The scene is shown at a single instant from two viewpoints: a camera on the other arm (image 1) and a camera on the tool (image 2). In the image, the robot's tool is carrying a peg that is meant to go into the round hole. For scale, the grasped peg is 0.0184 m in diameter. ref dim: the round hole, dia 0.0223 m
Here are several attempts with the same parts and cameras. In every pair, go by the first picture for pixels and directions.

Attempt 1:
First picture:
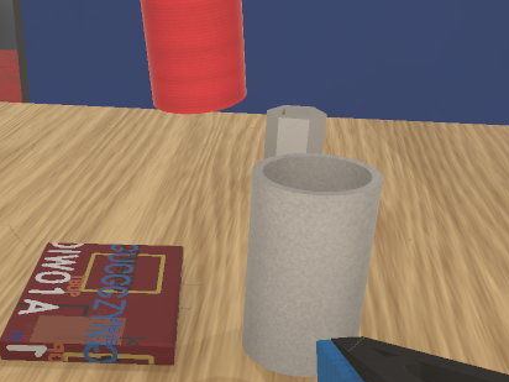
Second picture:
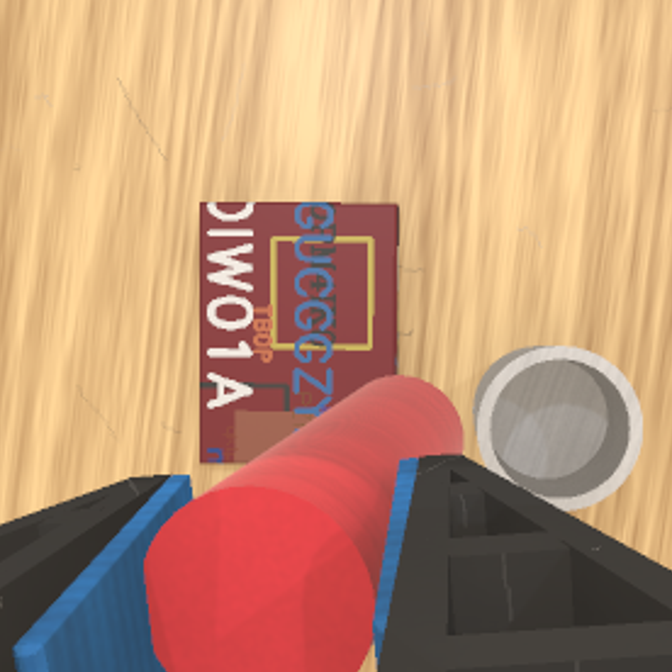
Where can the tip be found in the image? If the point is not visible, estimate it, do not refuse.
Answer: [199, 97]

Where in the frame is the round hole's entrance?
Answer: [316, 172]

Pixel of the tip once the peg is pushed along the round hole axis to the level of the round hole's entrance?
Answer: [197, 170]

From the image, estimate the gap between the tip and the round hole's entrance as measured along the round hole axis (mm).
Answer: 15.1 mm

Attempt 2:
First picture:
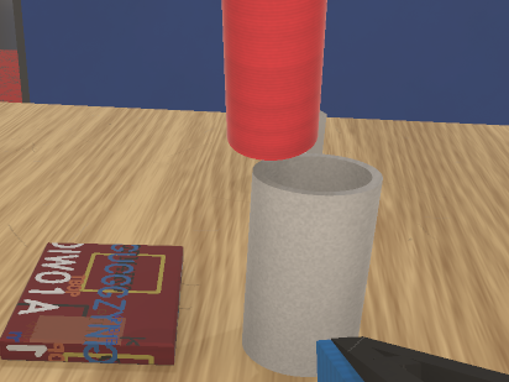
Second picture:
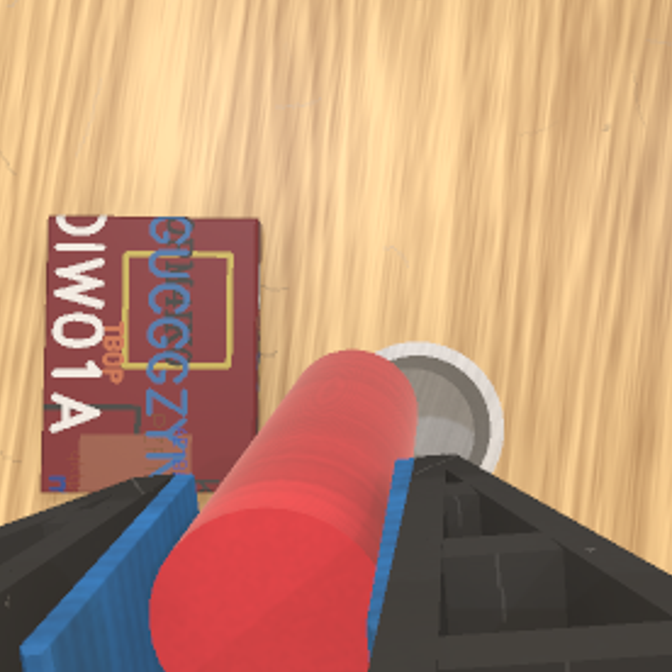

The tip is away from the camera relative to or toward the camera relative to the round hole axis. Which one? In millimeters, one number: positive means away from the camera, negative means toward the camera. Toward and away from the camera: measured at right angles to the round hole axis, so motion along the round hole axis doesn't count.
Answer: +0.8

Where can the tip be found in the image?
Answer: [272, 134]

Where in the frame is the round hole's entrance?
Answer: [316, 172]

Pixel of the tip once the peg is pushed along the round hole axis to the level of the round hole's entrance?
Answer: [269, 168]

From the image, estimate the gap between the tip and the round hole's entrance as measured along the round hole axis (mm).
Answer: 7.2 mm

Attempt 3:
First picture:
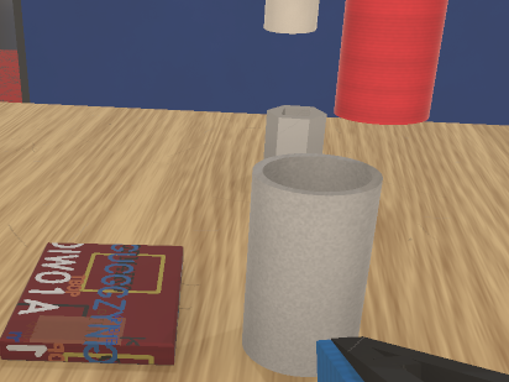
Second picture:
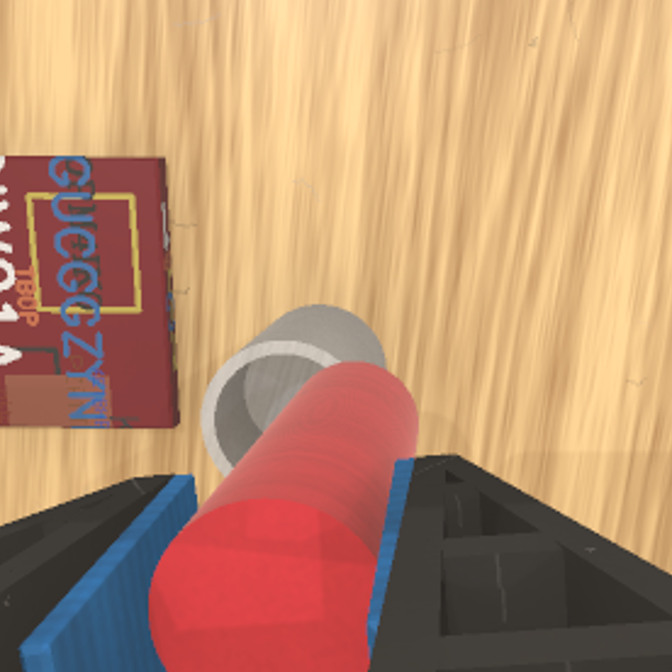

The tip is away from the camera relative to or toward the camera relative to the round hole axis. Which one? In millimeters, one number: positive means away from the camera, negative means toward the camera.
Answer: +5.4

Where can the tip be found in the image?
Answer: [380, 114]

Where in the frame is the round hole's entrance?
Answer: [316, 172]

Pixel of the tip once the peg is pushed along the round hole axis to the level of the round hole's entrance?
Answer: [372, 169]

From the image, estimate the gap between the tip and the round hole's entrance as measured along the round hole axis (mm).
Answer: 11.5 mm

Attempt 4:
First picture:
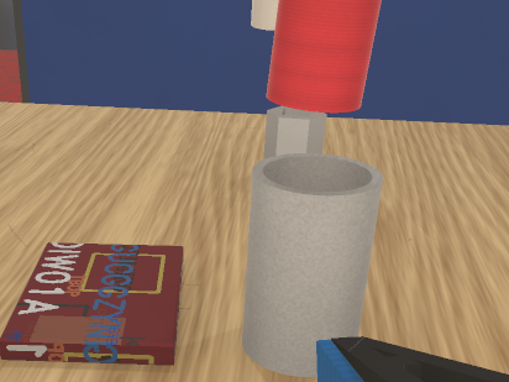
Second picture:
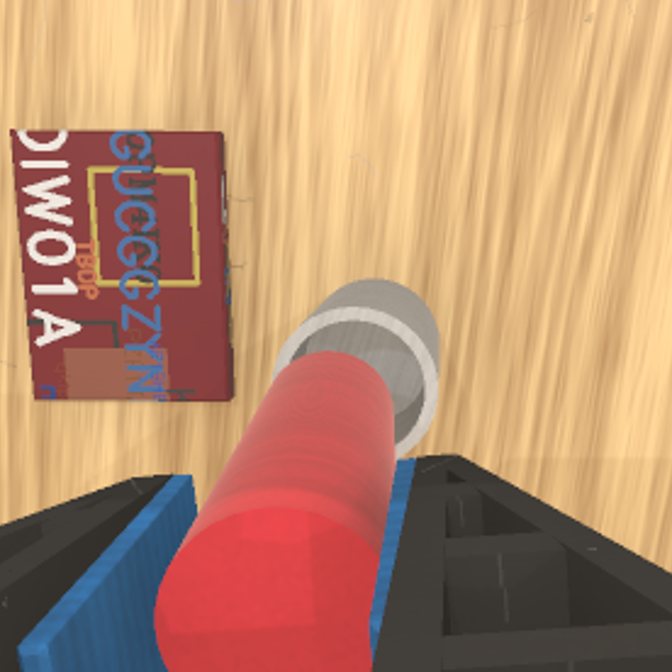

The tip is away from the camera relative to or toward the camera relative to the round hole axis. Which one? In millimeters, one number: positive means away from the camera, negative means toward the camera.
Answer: -0.6

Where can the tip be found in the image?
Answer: [313, 100]

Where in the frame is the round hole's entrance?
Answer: [316, 172]

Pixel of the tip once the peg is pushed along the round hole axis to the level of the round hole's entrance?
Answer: [305, 172]

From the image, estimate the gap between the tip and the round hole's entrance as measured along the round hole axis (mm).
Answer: 14.8 mm

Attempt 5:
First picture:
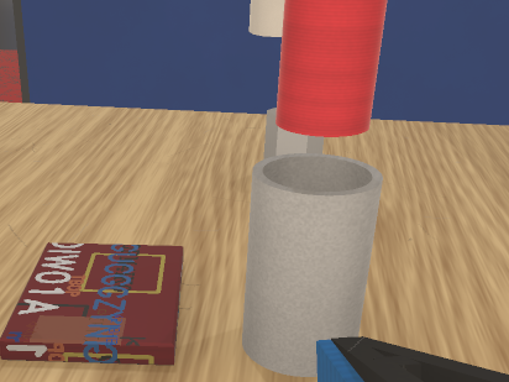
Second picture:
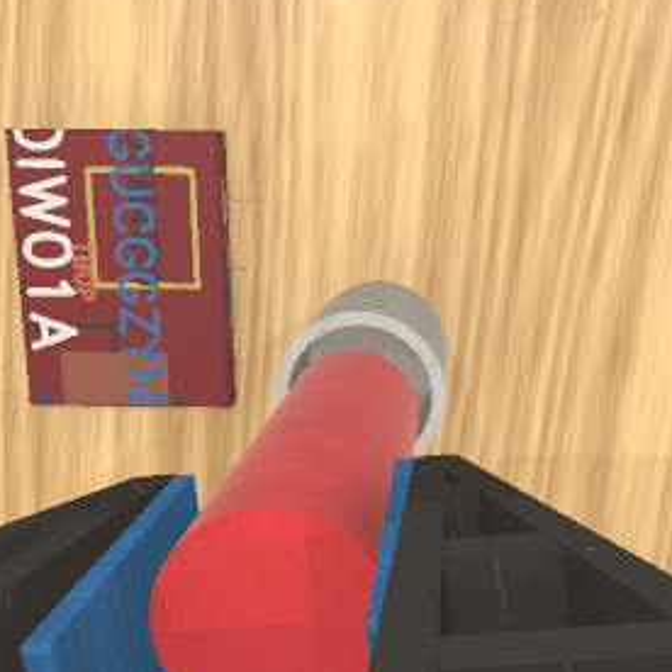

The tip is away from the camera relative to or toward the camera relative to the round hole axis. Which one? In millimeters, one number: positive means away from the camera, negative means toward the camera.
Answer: 0.0

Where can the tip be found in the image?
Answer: [322, 123]

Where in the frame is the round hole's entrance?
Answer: [316, 172]

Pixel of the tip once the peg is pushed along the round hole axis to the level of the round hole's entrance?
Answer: [316, 172]

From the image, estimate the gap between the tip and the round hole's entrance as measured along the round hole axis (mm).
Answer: 10.1 mm
